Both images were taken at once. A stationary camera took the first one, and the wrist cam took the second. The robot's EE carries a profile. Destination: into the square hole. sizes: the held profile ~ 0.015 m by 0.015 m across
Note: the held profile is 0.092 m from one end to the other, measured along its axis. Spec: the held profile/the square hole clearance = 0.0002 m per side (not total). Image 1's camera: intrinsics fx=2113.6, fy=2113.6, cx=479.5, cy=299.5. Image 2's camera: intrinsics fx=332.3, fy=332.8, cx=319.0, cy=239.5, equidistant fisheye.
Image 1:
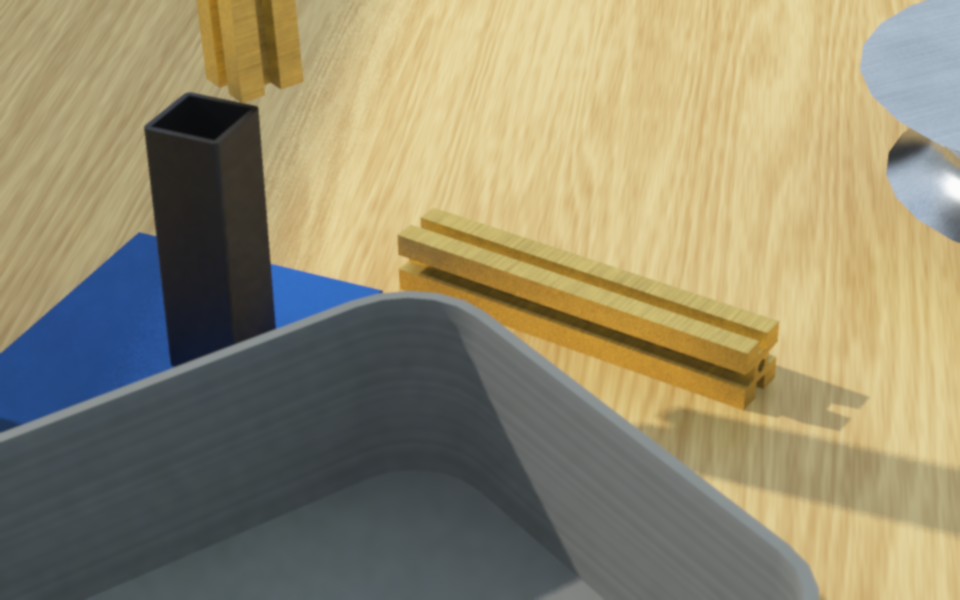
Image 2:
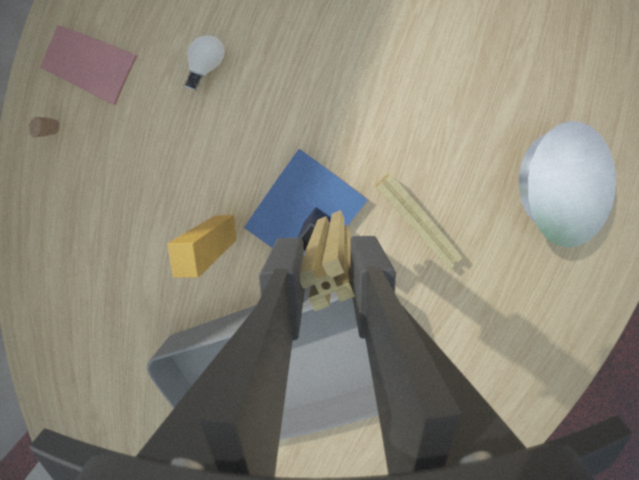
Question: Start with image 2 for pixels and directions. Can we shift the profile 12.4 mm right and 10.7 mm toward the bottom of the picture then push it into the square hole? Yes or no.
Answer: No. That move goes the wrong way. Turn the profile 29.3° counterclockwise, as seen from its back end. Move the profile 12.4 mm left and 10.7 mm toward the bottom of the picture. Then push it straight in.
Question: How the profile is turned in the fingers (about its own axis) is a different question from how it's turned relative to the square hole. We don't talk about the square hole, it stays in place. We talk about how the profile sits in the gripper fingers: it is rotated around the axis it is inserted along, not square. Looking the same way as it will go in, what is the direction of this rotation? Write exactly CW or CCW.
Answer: CCW
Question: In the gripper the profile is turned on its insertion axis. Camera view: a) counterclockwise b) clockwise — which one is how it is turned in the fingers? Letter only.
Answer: a
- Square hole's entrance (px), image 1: [201, 117]
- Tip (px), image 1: [254, 80]
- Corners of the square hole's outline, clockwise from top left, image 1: [150, 126], [189, 95], [252, 108], [214, 140]
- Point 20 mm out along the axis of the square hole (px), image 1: [193, 29]
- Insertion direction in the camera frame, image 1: [0.01, 0.84, 0.54]
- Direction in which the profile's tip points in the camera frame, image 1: [0.05, 0.84, 0.54]
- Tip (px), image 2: [334, 226]
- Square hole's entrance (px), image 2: [313, 242]
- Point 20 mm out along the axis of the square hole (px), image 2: [311, 252]
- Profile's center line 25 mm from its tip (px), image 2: [332, 236]
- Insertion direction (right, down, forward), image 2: [0.04, -0.26, 0.96]
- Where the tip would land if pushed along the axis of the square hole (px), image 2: [334, 225]
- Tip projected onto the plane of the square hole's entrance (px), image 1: [255, 88]
